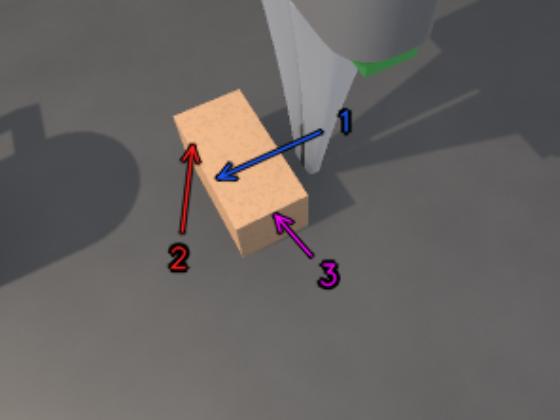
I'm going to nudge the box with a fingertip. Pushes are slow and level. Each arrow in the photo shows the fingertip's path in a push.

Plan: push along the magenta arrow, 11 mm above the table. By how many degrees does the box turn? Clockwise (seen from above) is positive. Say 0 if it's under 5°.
0
